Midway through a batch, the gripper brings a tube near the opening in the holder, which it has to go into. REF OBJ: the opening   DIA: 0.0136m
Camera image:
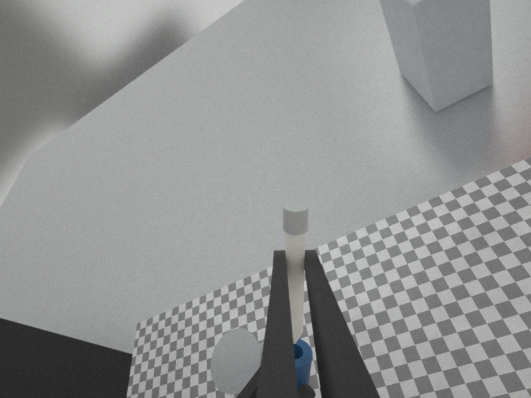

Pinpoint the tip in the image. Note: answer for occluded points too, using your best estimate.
[294, 342]
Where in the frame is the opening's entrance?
[293, 351]
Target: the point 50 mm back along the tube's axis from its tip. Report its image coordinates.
[294, 278]
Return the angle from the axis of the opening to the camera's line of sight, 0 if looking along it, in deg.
47°
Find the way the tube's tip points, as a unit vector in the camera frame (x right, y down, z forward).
[0.02, 0.93, 0.37]
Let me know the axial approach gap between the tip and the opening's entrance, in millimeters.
7.5 mm
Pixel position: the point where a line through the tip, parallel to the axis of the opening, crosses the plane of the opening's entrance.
[293, 351]
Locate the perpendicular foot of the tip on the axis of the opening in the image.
[294, 342]
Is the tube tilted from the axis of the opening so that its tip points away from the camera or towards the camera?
away
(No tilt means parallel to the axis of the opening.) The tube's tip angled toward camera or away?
away
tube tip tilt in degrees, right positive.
5
